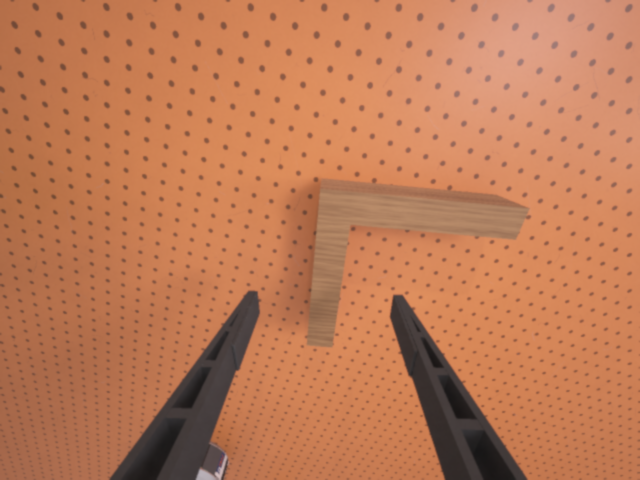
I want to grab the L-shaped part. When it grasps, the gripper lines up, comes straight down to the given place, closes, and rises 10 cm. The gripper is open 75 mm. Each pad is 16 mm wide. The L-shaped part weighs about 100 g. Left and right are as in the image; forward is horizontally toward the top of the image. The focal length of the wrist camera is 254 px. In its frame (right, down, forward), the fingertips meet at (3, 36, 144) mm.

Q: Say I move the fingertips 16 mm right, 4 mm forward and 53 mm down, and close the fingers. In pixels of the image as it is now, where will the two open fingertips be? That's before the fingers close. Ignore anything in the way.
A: (296, 253) and (396, 256)

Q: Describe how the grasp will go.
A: It's held firmly, and lifts cleanly.
